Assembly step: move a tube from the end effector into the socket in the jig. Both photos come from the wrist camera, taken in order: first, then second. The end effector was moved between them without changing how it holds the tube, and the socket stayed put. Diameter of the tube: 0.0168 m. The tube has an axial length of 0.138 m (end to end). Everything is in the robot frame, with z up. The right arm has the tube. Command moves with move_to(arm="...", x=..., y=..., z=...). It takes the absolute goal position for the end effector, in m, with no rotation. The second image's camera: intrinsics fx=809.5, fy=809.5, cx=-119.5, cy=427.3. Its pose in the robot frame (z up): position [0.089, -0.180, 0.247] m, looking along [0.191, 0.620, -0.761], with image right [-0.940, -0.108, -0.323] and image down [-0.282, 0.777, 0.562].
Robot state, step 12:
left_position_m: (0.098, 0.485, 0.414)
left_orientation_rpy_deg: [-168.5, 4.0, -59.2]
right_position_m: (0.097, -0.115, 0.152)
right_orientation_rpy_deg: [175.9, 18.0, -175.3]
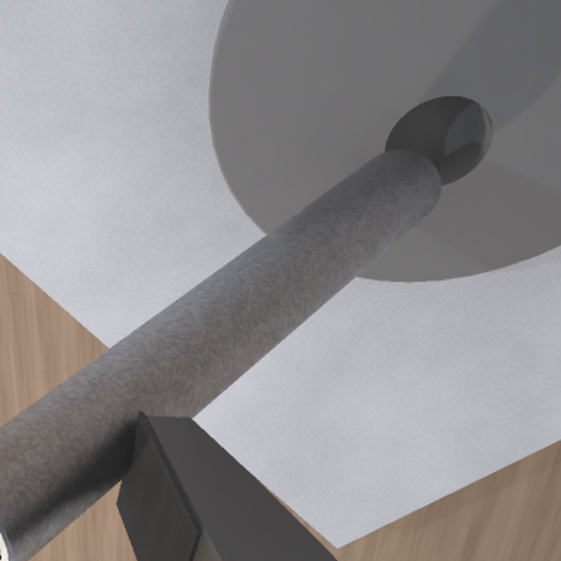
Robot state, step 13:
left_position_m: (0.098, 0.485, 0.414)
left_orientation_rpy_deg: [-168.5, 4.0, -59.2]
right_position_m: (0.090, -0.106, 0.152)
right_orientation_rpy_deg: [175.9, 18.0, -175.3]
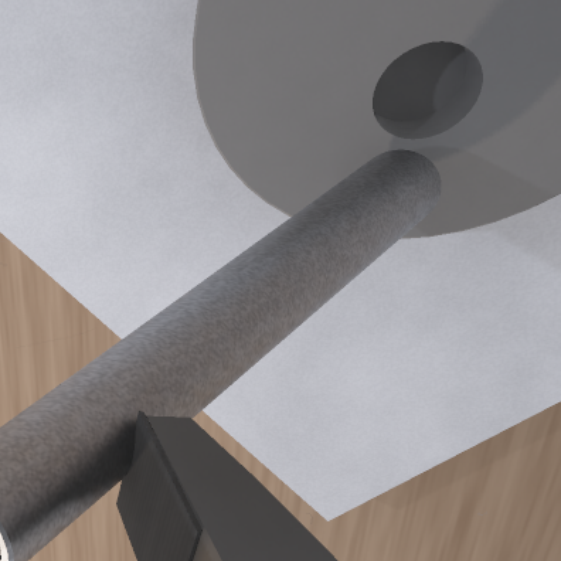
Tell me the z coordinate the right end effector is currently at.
0.152
